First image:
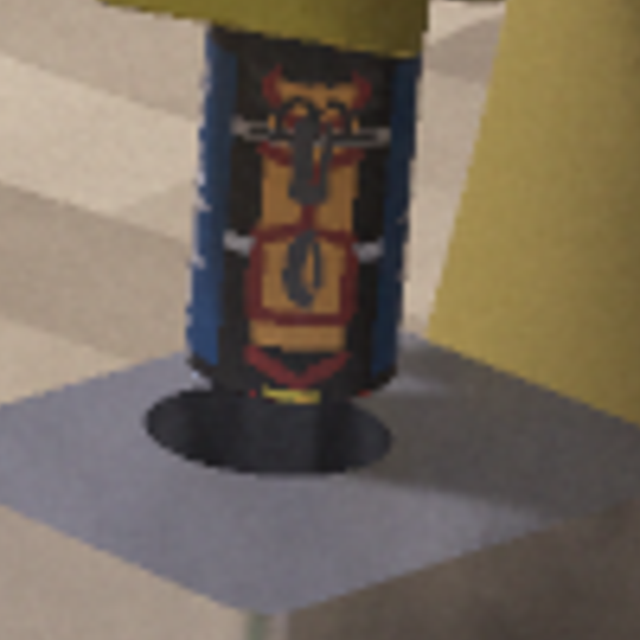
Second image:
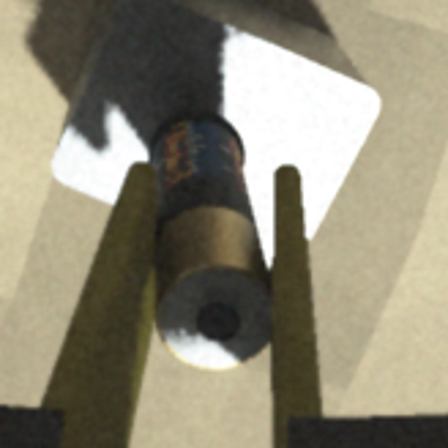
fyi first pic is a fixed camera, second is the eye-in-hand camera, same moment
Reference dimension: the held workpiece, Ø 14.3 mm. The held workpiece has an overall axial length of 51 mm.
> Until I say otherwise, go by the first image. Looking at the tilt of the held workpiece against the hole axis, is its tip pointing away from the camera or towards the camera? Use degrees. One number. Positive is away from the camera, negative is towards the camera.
0

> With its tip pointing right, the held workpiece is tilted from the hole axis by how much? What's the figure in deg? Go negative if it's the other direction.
0

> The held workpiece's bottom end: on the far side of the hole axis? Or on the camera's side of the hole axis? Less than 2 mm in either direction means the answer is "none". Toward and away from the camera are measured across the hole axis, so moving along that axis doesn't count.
none

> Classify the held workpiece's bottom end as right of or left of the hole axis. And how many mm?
Right, 1.2 mm

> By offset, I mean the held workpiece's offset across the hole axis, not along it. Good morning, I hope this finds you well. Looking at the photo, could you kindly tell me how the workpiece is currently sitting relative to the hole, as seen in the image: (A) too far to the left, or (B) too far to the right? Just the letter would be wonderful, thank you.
B
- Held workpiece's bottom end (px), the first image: (290, 366)
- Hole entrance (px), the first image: (267, 430)
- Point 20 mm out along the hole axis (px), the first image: (288, 152)
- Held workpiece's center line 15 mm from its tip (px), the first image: (305, 157)
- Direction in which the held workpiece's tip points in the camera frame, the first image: [-0.02, 0.95, 0.31]
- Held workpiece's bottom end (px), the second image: (197, 160)
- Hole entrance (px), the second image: (197, 156)
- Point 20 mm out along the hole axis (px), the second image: (202, 205)
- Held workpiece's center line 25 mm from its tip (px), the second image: (205, 227)
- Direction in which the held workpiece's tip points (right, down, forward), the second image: [-0.12, -0.19, 0.97]
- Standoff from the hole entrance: 4.8 mm
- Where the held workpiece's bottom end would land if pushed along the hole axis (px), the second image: (195, 150)
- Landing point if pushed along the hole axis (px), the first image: (285, 432)

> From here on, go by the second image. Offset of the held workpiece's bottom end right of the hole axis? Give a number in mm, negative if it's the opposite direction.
-0.1
